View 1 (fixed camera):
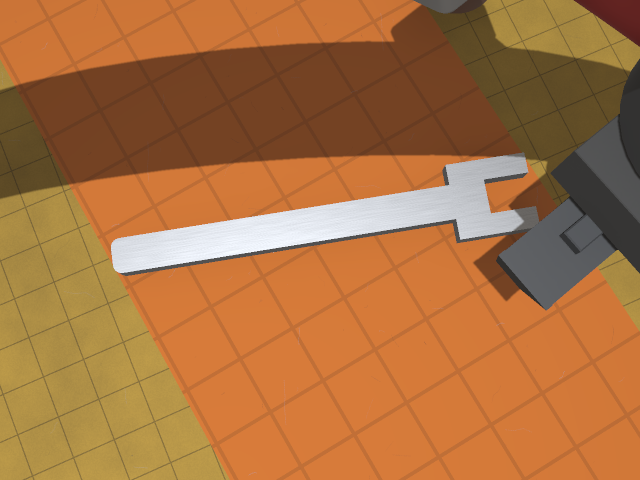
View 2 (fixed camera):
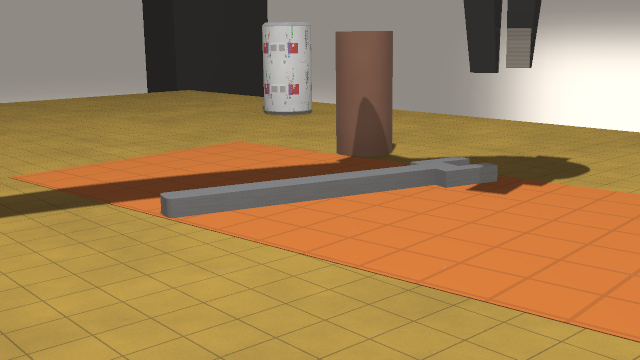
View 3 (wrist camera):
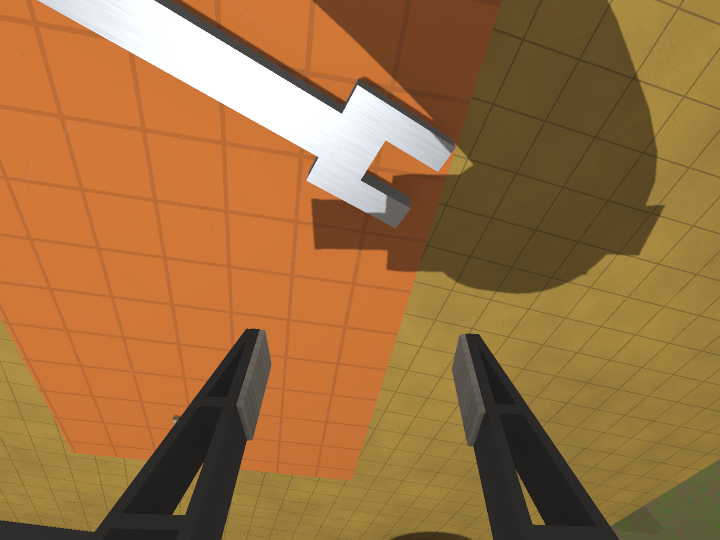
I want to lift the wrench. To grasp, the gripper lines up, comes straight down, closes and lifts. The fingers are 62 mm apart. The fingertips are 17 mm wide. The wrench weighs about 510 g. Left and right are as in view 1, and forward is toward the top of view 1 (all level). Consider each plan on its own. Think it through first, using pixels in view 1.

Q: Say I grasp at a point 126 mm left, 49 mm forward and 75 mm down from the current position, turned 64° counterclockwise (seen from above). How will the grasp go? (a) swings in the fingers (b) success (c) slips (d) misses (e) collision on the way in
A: Open fingertips: (293, 119) and (317, 220)
Their height above the table: 6 mm
Way in: a finger hits the wrench at (303, 222).
Answer: e

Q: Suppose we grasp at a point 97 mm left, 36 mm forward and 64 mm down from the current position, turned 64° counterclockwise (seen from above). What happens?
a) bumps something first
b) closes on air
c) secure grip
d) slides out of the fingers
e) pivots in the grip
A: Open fingertips: (342, 135) and (368, 239)
Their height above the table: 17 mm
Way in: clear.
Between the pads: nothing. They close 6 mm short of it.
Answer: b

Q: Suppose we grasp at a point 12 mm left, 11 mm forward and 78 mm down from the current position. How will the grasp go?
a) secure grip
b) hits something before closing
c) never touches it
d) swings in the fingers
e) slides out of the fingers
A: Open fingertips: (462, 268) and (543, 201)
Their height above the table: 3 mm
Way in: clear.
The fingers overlap it by 9 mm from their tips.
Width at the pads: 37 mm
Once gripped, the pads press on it about 15° from head-on.
Weight: about 510 g
Center of mass: (343, 221), 96 mm horizontally from the middle of where it's gripped
That's more twist than the pads can resist.
Answer: d
